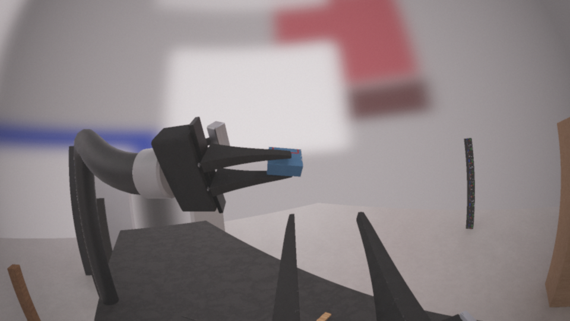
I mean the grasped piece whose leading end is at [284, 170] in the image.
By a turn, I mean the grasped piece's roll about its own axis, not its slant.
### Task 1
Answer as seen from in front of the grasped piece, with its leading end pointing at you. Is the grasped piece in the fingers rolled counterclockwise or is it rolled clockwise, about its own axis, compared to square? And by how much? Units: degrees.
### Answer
clockwise, 12°
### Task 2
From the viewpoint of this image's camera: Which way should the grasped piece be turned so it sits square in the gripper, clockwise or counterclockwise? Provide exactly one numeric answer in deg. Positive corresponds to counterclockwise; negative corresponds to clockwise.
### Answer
12
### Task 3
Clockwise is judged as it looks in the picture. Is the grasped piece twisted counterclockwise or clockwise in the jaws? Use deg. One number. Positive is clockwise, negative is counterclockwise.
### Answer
12
